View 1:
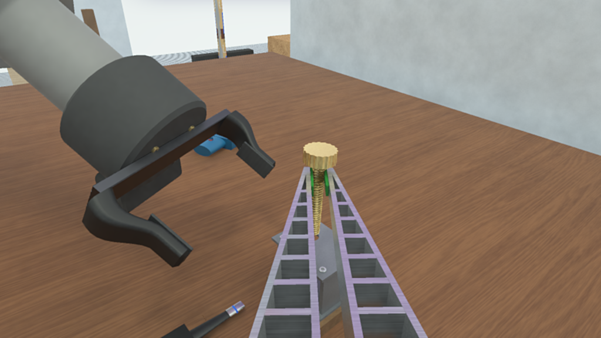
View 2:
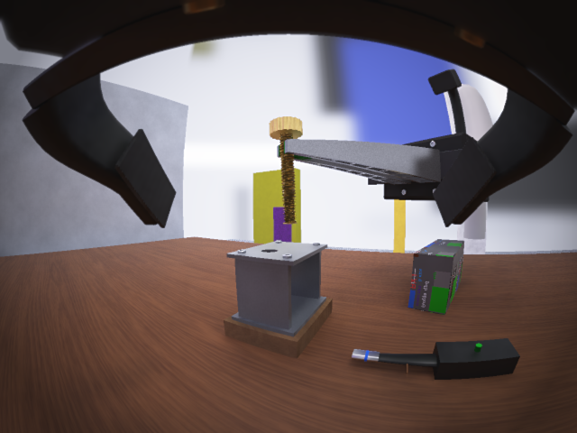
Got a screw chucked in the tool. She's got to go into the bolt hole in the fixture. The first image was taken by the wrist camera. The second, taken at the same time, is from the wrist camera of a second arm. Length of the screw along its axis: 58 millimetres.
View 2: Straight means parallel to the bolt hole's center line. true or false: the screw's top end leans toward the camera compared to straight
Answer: false

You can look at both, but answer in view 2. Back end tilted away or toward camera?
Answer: away

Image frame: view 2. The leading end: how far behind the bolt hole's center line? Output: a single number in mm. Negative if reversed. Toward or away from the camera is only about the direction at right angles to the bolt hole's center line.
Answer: 3.9

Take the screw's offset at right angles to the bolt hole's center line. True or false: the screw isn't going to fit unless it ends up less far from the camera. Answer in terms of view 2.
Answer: True
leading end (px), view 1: [313, 231]
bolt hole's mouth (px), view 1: [312, 236]
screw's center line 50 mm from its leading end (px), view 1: [319, 161]
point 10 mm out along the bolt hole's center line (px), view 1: [312, 224]
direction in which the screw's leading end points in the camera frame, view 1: [-0.05, 0.88, 0.47]
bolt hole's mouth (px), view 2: [269, 250]
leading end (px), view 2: [290, 223]
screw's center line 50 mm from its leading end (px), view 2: [286, 135]
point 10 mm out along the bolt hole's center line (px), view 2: [269, 232]
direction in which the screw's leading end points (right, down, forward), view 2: [0.04, 1.00, 0.00]
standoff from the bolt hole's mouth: 13.9 mm
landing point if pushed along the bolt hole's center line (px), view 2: [290, 249]
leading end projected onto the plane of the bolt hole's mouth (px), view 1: [312, 248]

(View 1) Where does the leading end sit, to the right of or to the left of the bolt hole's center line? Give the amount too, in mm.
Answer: right, 0.4 mm
